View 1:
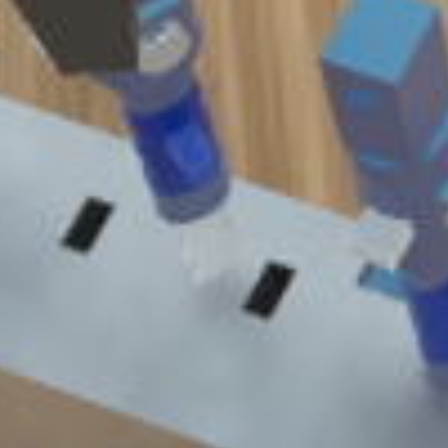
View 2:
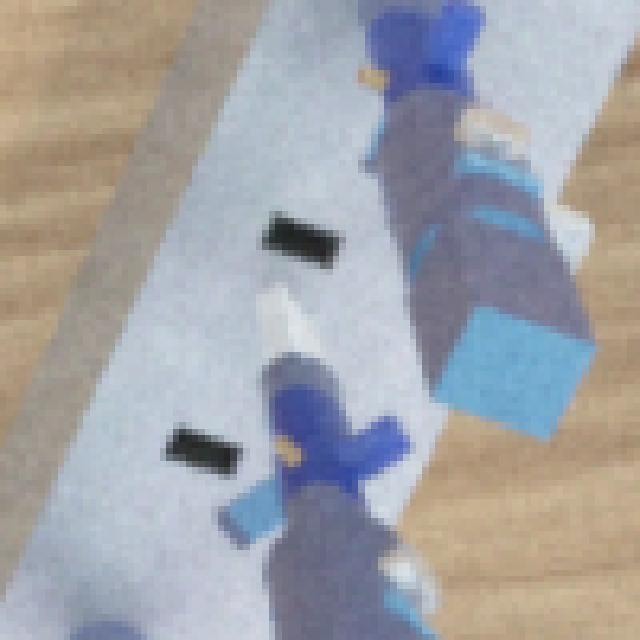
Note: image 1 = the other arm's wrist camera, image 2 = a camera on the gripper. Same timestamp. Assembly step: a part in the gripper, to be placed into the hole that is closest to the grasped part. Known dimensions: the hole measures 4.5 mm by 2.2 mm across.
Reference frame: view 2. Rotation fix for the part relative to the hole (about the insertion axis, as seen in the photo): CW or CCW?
CCW

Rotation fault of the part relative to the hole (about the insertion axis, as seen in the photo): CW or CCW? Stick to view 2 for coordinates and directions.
CW

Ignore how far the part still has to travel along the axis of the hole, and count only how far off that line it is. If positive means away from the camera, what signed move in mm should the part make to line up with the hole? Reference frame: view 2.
-3.5 mm

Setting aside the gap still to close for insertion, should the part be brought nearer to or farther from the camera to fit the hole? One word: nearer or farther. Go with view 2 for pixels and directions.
nearer

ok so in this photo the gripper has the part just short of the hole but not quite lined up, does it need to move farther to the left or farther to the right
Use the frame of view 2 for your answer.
farther to the right

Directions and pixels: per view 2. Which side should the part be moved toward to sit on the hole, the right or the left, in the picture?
right
